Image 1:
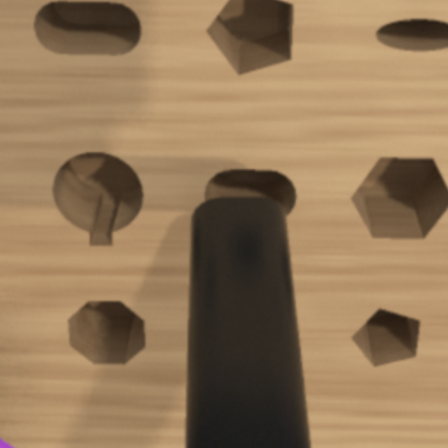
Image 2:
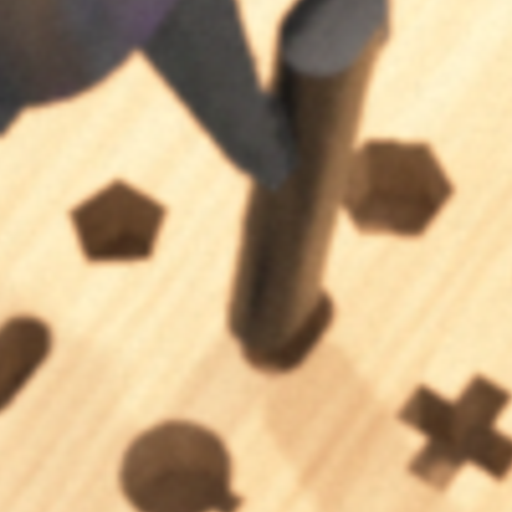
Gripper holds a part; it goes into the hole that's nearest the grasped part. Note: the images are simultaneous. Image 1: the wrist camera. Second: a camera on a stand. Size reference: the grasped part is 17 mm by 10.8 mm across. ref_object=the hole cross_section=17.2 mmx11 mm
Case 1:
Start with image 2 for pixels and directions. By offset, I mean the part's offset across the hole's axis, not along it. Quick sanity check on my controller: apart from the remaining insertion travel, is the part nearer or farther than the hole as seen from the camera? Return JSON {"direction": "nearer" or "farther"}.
{"direction": "nearer"}
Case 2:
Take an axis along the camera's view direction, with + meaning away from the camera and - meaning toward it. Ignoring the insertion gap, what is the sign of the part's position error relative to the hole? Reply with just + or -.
-
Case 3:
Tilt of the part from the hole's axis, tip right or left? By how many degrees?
Left, 7°
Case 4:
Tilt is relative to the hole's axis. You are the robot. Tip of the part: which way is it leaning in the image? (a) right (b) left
b
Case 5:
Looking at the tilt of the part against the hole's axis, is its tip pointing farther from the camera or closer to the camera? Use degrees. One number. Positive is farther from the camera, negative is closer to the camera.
3
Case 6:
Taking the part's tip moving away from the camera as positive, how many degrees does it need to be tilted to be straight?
-3°
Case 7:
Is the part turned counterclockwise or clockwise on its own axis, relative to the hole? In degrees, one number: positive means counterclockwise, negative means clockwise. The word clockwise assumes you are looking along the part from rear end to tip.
1
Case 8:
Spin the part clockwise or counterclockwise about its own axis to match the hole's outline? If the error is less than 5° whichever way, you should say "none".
none
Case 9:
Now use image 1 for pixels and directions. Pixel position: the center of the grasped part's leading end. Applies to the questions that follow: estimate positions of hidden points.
[238, 222]
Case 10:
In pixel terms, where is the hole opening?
[250, 196]
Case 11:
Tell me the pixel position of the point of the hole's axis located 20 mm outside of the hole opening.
[249, 248]
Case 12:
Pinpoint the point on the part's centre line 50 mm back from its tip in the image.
[247, 432]
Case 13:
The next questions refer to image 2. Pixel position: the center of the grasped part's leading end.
[273, 301]
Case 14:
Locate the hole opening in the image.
[287, 326]
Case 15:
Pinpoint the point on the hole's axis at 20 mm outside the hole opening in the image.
[281, 267]
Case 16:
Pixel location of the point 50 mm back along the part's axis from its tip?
[304, 153]
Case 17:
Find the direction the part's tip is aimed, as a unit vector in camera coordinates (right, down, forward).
[-0.17, 0.41, 0.90]
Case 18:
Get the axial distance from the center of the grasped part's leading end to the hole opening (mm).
11.6 mm
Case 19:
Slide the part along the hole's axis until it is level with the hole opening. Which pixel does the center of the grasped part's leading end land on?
[276, 335]
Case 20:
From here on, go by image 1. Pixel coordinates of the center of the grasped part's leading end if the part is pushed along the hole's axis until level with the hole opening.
[239, 193]
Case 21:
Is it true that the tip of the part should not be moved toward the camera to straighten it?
Yes
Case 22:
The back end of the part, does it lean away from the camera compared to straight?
Yes
